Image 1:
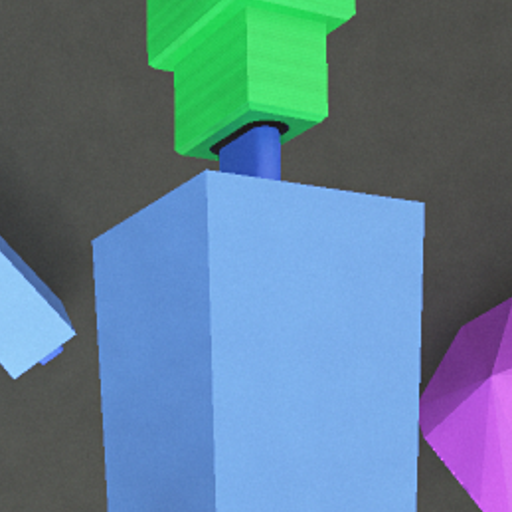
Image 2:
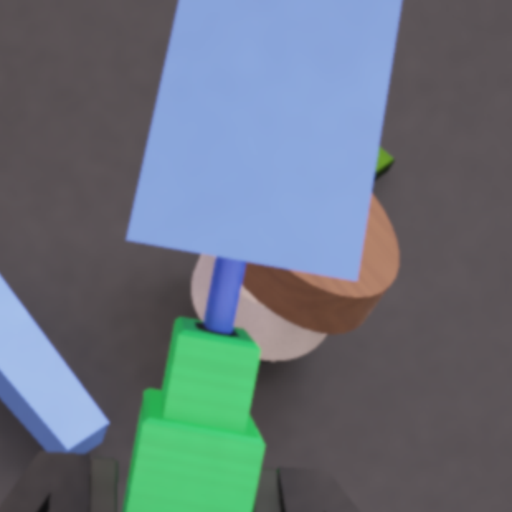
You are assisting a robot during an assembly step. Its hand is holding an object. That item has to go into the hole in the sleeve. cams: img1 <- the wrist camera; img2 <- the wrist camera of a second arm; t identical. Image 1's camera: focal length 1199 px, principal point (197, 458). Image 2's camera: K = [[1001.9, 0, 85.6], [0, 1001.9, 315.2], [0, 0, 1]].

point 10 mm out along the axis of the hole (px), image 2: (239, 209)
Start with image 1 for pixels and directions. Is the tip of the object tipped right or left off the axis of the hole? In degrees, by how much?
0 degrees
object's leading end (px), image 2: (217, 327)
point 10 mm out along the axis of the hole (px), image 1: (251, 274)
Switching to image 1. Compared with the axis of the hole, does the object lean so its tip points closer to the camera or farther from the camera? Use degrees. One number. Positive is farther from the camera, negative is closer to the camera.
0
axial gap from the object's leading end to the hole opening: 0.2 mm
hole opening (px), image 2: (216, 329)
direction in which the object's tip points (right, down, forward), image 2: [-0.17, 0.98, 0.11]
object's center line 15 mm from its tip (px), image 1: (252, 345)
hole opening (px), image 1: (248, 139)
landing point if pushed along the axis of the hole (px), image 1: (248, 138)
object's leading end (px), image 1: (248, 141)
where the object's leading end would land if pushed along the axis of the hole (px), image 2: (216, 329)
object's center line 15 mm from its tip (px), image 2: (252, 146)
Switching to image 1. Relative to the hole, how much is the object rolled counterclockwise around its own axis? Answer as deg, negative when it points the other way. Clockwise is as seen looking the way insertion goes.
0
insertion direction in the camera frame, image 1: [-0.02, -1.00, 0.08]
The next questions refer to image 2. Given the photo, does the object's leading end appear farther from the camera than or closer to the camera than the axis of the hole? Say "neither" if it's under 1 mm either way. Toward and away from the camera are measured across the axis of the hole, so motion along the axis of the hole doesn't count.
neither
